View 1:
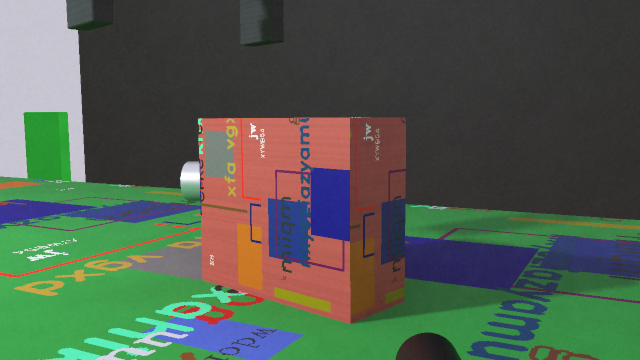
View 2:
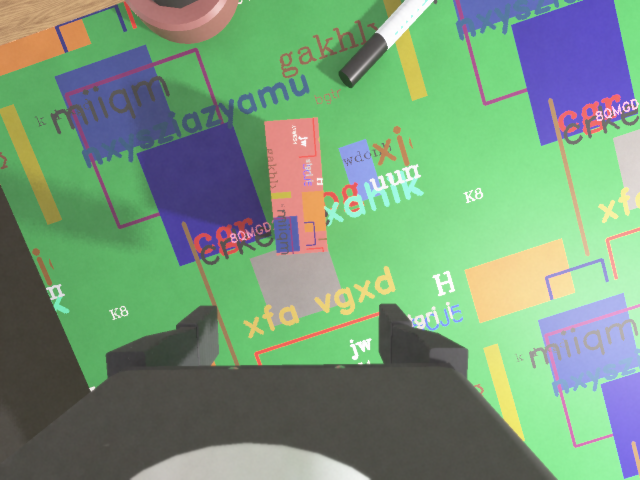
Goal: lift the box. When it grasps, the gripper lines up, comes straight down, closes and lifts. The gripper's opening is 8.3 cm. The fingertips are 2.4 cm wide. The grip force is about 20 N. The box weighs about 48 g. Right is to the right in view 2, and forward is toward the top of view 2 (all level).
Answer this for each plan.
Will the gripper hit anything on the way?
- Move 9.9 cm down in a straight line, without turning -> No.
